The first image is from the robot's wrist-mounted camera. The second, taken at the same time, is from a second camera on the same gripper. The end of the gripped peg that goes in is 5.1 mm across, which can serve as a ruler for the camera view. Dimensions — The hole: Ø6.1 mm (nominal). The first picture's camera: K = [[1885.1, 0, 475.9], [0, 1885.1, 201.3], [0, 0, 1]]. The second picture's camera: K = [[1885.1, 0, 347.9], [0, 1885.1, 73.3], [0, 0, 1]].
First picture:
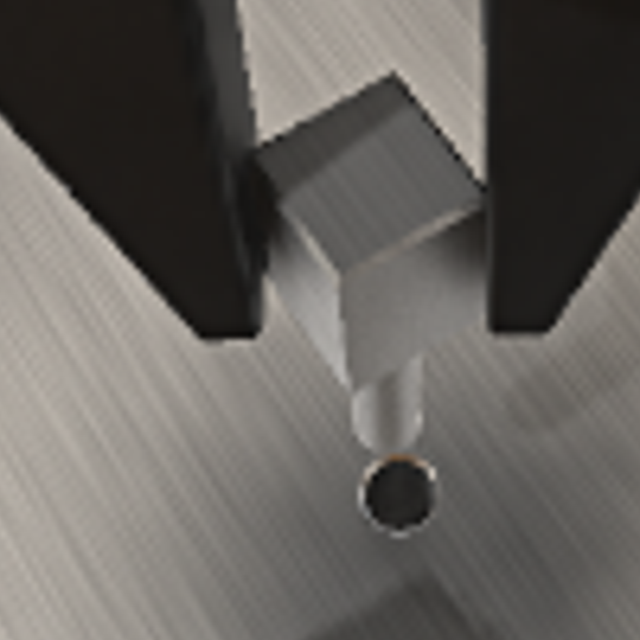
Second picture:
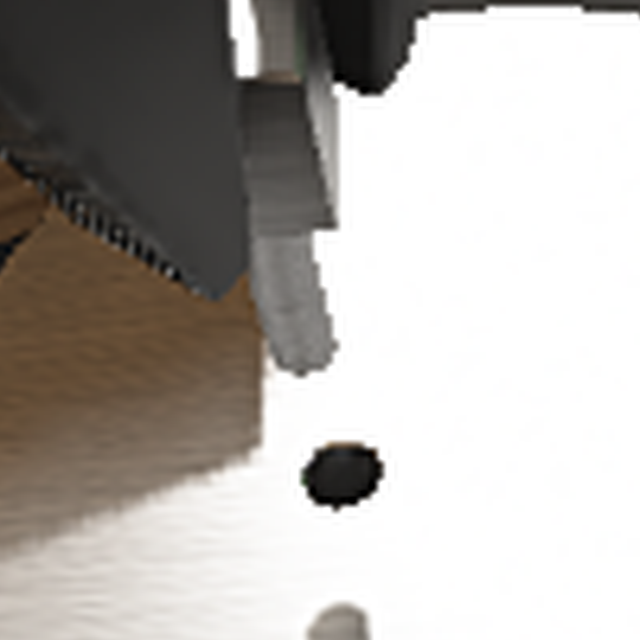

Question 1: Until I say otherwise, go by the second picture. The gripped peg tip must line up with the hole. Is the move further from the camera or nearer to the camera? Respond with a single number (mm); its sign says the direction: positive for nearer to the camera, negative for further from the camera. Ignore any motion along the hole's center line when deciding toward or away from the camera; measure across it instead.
-0.3
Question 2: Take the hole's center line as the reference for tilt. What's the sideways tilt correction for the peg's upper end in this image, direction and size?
Left, 2°
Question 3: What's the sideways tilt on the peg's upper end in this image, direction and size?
Right, 2°
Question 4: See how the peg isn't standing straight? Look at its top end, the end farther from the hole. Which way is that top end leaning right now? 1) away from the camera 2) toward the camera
2
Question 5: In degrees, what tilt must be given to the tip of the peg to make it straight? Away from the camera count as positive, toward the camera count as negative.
-4°
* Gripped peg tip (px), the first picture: (387, 422)
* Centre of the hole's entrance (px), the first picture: (399, 493)
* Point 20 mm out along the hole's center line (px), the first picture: (388, 417)
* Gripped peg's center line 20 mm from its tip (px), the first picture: (377, 303)
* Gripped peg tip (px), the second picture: (305, 349)
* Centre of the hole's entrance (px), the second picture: (342, 473)
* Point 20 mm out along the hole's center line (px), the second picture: (289, 326)
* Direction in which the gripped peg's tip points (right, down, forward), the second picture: [0.13, 0.65, 0.75]
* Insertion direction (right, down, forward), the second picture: [0.19, 0.68, 0.70]
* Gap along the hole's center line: 17.2 mm
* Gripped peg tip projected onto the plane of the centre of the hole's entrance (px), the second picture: (348, 473)
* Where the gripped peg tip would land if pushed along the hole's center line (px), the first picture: (397, 487)
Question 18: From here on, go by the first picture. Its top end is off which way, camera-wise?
Away from the camera.
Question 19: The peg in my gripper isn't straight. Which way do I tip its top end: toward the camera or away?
Toward the camera.
